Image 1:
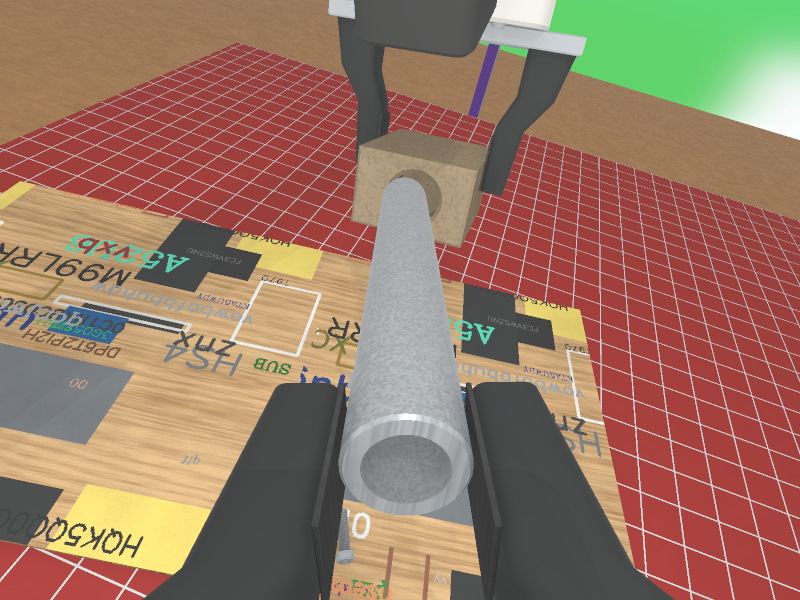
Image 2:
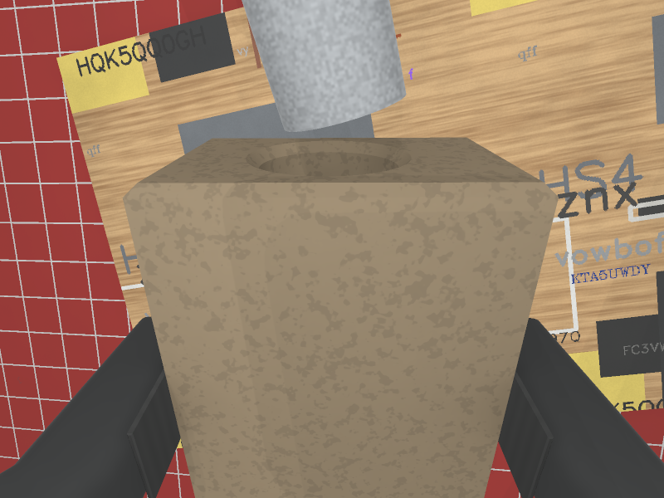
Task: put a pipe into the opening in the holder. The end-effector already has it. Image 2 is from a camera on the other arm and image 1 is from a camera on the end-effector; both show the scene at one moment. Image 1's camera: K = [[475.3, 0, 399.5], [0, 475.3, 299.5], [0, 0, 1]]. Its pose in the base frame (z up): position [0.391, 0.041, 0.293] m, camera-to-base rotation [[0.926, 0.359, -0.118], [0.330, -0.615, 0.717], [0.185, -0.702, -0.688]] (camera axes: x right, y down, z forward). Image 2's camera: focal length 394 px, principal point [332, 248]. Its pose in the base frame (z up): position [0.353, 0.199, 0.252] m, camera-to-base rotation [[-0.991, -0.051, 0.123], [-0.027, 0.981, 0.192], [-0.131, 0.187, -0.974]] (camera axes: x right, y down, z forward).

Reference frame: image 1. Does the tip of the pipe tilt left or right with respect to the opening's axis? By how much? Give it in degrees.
16 degrees left
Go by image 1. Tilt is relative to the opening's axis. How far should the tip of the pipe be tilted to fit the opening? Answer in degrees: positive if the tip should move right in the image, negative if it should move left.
+16°
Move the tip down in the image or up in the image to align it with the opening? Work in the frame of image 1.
Down
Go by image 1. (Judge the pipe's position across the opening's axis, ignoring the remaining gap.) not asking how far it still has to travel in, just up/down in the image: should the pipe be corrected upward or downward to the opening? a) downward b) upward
a
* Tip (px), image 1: [404, 199]
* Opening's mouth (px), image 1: [413, 199]
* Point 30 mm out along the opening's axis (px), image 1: [390, 220]
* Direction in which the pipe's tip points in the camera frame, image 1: [0.01, -0.43, 0.90]
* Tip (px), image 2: [343, 110]
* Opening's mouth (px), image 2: [328, 155]
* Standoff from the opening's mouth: 6 mm
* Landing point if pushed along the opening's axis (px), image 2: [343, 156]
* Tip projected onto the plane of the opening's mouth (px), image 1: [408, 195]
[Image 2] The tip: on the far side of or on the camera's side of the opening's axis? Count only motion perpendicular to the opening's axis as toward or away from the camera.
Camera's side
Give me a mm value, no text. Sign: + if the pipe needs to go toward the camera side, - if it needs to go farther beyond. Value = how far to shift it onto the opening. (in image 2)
-1
